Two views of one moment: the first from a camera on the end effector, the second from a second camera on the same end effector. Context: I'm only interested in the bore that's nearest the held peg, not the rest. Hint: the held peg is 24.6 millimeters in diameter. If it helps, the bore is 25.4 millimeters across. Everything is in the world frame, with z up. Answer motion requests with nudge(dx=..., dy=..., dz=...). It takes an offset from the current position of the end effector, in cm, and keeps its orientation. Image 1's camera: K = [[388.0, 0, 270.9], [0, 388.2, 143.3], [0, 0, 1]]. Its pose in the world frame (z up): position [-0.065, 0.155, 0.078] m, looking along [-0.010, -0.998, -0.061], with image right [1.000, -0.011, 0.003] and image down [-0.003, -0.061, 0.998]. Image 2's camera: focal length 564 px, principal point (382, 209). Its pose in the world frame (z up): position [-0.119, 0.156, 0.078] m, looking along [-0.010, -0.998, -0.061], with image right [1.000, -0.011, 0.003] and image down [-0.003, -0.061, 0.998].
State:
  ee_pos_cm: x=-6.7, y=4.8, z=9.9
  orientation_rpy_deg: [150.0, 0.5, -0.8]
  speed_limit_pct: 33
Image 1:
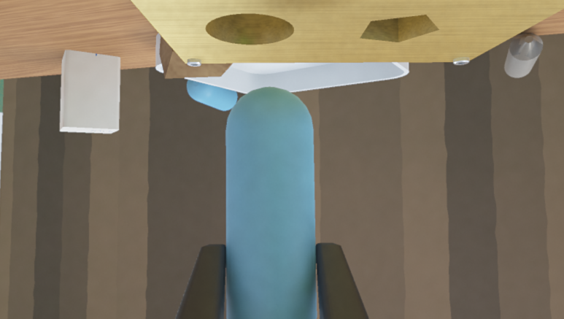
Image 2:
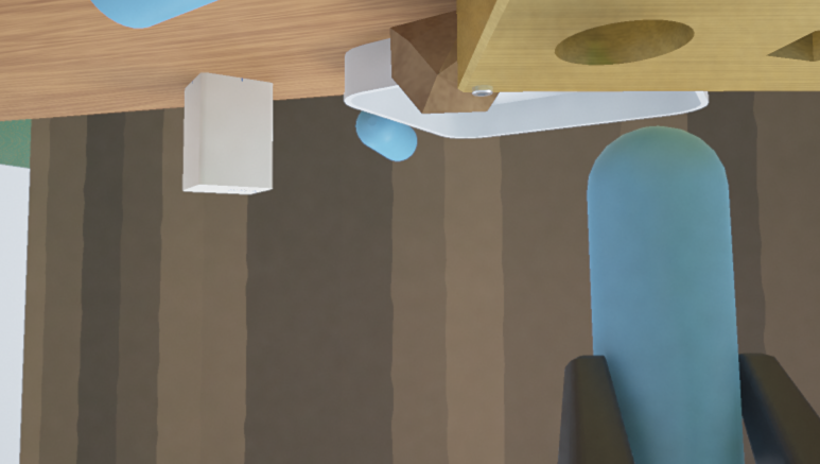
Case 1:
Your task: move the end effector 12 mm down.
nudge(dx=0.0, dy=0.0, dz=-1.2)
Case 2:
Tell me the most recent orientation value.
[150.0, 0.5, -0.8]
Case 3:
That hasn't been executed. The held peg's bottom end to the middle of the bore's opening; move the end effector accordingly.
nudge(dx=-0.5, dy=0.0, dz=-1.7)
